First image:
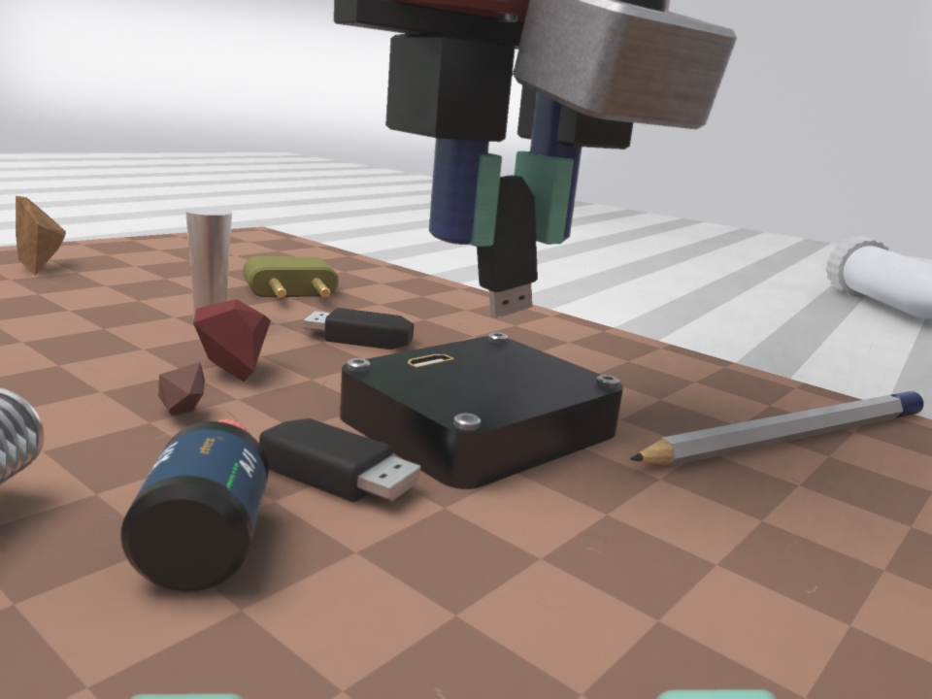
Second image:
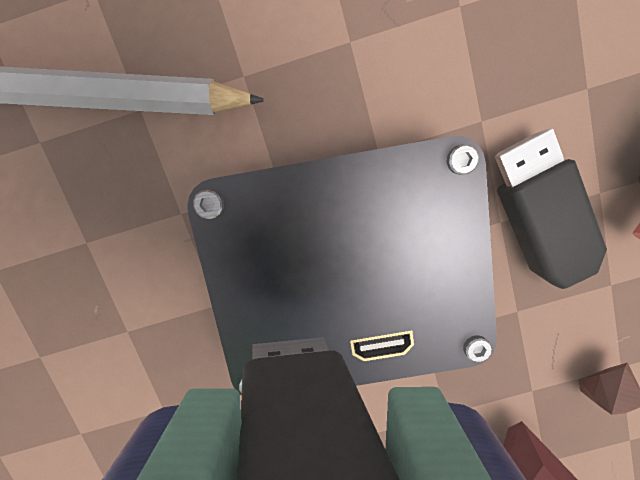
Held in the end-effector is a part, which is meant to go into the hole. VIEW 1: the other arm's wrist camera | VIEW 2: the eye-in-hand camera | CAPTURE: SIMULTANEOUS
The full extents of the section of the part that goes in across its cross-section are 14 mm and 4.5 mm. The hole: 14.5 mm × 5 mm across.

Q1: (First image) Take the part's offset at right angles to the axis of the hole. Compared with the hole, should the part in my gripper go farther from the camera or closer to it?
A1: It should go closer to the camera.

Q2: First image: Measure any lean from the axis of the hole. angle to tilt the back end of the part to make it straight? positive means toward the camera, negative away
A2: -4.8°

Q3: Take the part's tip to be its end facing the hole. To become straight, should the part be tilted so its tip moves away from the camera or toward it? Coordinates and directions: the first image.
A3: It should be tilted so its tip moves toward the camera.

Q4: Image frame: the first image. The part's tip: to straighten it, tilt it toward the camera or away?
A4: Toward, by 4.8°.

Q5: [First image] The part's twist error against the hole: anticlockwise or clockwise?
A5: The twist error is clockwise.

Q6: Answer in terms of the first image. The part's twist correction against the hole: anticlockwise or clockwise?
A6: The twist correction is anticlockwise.

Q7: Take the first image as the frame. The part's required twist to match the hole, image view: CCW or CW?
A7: CCW

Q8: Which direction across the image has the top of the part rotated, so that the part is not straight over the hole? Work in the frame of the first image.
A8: Left

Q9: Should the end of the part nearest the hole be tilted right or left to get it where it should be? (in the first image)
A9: left

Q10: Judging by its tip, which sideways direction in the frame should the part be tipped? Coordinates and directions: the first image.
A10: Left

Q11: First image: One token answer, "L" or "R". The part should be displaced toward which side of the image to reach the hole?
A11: L

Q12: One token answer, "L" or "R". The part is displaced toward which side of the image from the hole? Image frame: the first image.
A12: R
